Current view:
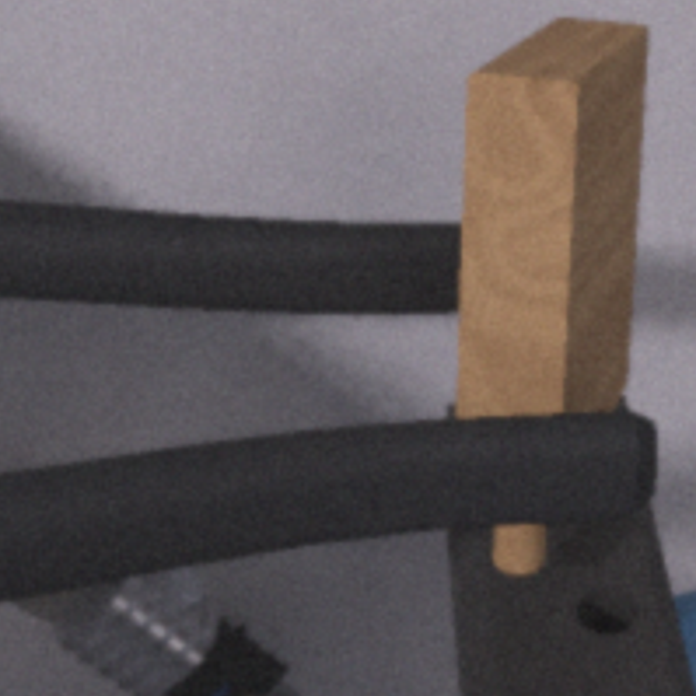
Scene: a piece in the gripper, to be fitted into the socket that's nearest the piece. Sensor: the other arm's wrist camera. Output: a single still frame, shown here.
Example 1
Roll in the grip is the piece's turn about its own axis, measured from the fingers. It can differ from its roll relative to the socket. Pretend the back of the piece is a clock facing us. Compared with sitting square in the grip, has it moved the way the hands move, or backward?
It has moved the way the hands move, 21°.
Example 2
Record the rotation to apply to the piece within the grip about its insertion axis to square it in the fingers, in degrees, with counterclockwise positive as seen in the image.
+21°
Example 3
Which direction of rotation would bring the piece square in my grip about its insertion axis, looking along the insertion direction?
Counterclockwise
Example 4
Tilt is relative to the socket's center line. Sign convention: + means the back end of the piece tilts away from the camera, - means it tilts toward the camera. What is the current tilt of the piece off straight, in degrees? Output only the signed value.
+14
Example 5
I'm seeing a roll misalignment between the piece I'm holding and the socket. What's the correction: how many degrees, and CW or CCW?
21° CCW
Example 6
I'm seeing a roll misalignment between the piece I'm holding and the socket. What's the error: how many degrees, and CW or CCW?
21° CW
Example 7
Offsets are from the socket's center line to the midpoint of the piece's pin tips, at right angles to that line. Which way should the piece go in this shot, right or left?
It should go right.
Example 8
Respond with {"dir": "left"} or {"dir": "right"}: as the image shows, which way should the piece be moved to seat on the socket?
{"dir": "right"}
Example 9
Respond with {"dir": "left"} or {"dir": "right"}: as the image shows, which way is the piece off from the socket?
{"dir": "left"}
